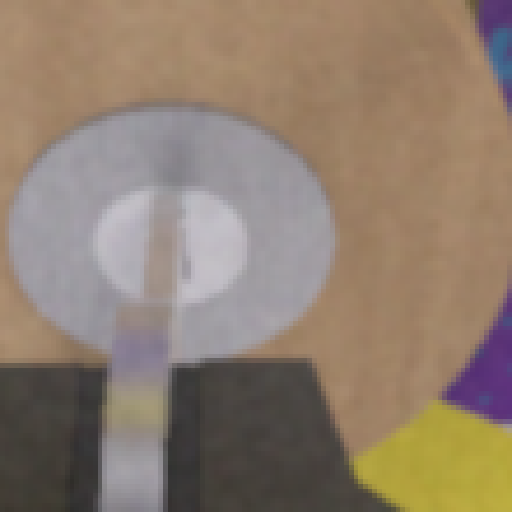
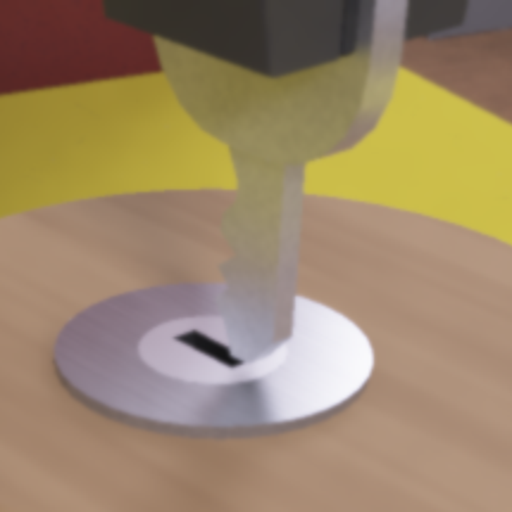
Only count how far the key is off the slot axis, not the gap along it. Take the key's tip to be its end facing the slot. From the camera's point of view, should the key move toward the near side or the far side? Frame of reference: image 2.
Toward the far side.
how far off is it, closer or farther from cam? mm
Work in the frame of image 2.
closer, 4 mm
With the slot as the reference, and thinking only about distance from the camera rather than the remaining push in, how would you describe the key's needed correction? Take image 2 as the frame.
Further from the camera
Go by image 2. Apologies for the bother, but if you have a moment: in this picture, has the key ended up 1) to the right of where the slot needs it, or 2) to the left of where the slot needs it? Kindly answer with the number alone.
1
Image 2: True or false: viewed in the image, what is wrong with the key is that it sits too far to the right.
True
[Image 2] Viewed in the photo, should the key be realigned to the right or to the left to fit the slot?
Left
